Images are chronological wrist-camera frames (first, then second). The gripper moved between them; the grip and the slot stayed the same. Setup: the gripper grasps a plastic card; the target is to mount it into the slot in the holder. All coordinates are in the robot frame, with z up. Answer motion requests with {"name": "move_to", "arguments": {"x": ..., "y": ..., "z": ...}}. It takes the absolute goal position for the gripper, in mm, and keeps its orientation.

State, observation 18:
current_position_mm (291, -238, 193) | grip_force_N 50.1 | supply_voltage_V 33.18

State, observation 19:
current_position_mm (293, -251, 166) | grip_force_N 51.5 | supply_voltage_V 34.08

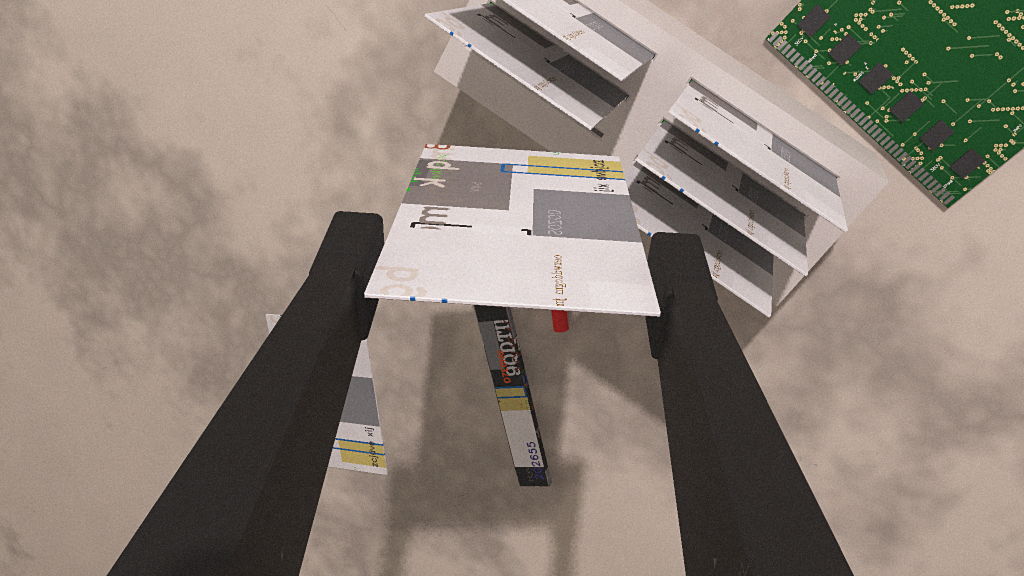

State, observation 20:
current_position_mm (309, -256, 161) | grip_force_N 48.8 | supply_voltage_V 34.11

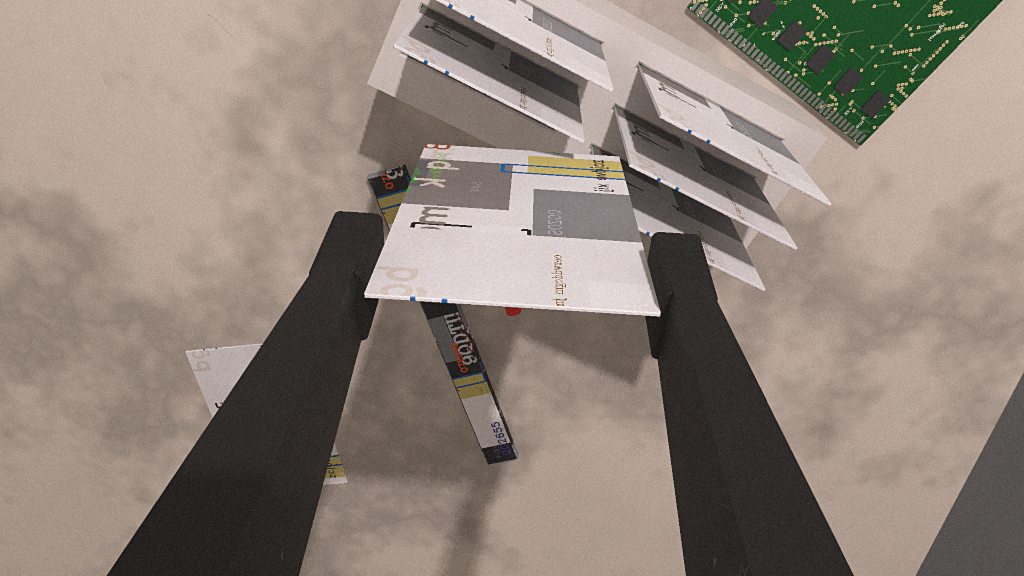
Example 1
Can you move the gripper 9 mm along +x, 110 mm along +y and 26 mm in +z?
{"name": "move_to", "arguments": {"x": 318, "y": -146, "z": 187}}
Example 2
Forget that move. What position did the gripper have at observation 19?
(293, -251, 166)
